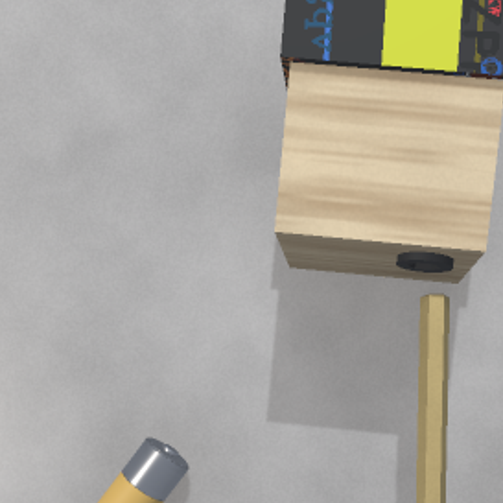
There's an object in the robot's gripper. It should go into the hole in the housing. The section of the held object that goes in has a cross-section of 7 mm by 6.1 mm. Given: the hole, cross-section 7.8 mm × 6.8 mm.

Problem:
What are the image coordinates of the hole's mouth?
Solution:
(424, 266)
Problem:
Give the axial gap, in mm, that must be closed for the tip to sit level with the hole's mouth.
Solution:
6.8 mm
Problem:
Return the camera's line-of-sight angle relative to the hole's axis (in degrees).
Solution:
78°
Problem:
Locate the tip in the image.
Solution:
(434, 296)
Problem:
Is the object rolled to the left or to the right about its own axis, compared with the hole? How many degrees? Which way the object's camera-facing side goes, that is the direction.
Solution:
Can't tell exactly from this view: probably between 21° left and 9° right. I'd look again from closer, or from another side.
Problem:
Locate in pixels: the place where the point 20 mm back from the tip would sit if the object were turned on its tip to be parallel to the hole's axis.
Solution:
(425, 381)
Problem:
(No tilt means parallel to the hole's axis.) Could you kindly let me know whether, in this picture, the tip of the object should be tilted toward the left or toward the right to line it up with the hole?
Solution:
The tip should be tilted toward the right.
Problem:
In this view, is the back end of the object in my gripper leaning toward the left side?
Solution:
No
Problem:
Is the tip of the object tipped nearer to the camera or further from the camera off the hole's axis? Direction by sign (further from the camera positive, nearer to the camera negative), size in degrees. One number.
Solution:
3
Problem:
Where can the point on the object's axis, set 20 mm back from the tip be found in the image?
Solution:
(433, 381)
